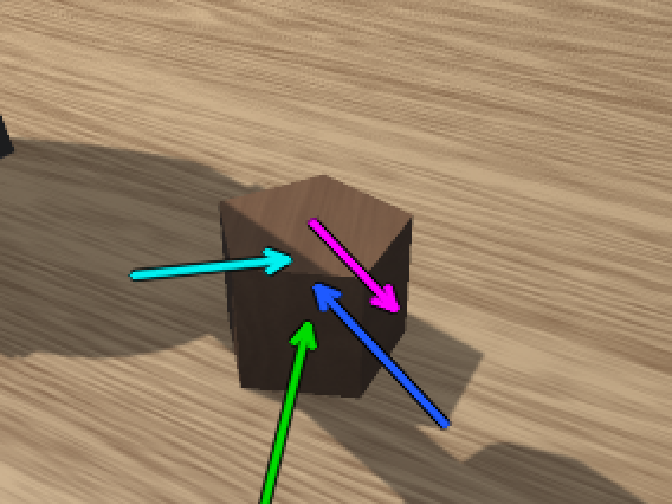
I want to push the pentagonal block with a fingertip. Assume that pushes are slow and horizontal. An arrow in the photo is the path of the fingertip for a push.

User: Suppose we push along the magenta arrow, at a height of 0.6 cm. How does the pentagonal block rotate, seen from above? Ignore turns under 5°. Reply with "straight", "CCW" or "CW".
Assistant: CW
